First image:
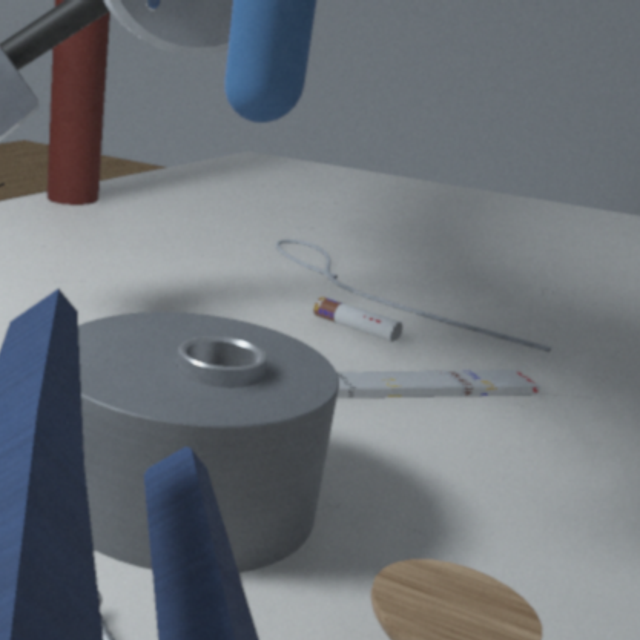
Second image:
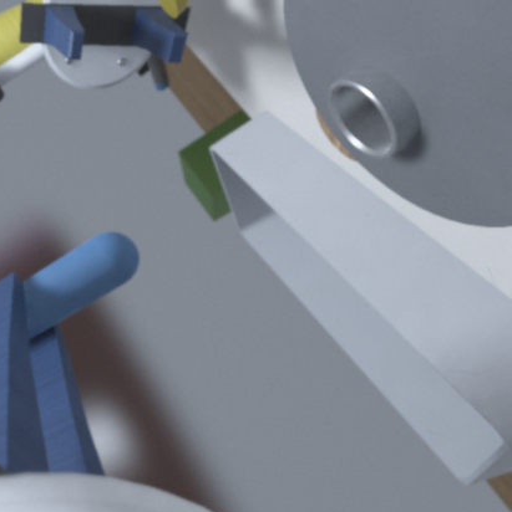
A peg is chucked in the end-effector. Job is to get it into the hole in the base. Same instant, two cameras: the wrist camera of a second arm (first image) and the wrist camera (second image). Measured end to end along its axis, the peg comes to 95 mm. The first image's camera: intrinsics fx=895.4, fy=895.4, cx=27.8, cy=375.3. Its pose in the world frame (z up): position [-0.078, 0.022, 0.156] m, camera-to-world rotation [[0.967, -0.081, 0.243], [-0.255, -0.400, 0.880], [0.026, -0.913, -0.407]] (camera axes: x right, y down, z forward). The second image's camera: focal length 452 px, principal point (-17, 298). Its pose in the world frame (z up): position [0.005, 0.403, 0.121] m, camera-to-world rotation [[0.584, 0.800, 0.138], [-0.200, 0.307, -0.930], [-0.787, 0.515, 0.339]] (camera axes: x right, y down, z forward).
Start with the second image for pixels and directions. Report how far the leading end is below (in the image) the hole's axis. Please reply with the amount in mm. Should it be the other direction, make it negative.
-3.7
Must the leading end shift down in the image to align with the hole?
Yes
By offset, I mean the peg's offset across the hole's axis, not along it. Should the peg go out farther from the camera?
No
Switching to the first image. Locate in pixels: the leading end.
(259, 121)
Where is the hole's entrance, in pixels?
(222, 351)
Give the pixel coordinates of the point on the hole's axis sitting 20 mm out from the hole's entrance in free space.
(230, 288)
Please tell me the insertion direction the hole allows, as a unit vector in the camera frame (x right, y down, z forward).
[-0.03, 0.91, 0.41]
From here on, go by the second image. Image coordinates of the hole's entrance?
(358, 121)
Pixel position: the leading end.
(134, 244)
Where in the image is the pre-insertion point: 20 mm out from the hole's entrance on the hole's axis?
(287, 164)
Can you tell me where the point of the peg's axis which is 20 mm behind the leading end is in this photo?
(85, 274)
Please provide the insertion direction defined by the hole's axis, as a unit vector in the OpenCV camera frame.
[0.79, -0.52, -0.34]
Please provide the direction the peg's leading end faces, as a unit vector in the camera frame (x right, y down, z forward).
[0.79, -0.51, -0.34]
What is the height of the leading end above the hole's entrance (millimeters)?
68.3
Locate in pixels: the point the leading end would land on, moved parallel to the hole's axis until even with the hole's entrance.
(340, 117)
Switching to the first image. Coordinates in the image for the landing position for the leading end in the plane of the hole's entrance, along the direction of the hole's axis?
(228, 362)
